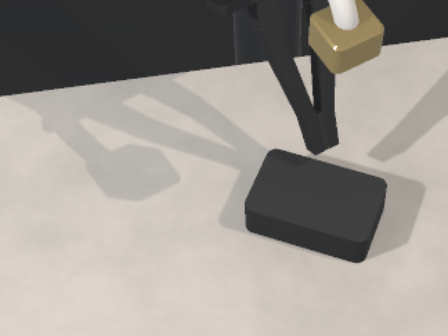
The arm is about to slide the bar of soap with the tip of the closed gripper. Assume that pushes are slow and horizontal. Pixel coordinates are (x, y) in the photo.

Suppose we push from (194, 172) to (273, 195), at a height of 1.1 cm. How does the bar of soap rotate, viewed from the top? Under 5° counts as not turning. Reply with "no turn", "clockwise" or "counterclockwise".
no turn
